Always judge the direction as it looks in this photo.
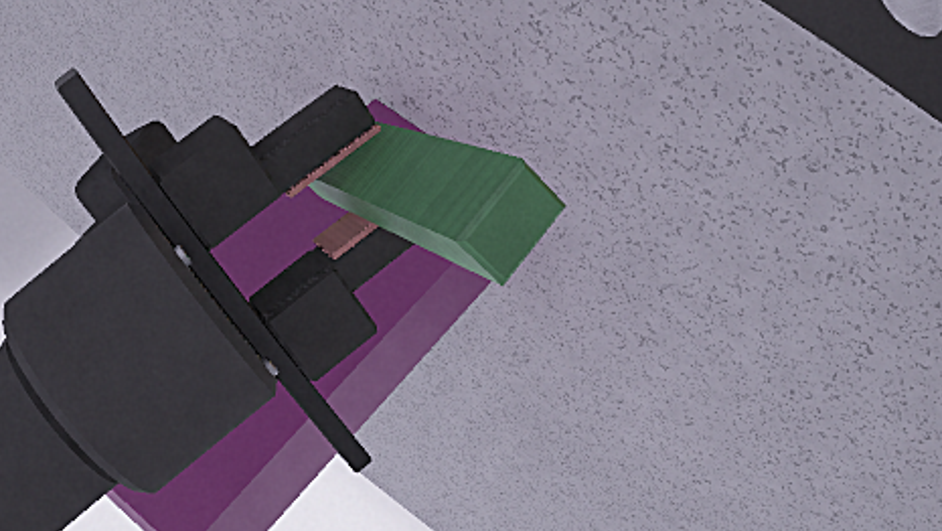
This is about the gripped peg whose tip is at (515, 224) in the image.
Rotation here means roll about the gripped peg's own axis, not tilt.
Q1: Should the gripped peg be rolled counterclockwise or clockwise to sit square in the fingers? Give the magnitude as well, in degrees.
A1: 13.1° clockwise

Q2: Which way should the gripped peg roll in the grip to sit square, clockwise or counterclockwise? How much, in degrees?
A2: 13.1° clockwise
